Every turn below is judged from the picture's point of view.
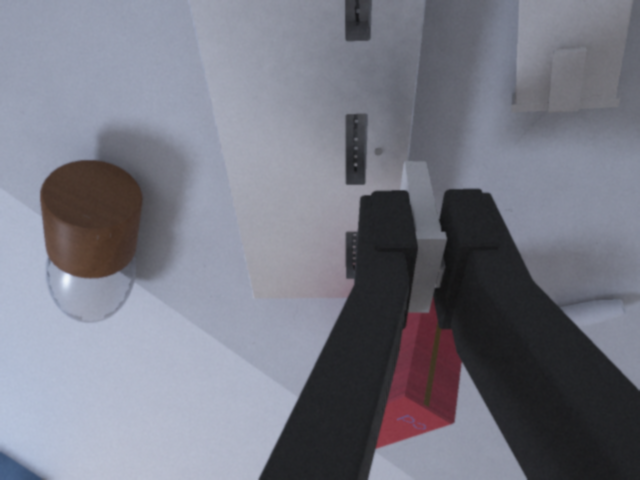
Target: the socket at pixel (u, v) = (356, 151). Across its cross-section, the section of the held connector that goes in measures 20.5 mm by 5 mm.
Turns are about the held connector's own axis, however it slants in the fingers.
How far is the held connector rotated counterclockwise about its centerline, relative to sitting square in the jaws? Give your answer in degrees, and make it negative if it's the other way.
-2
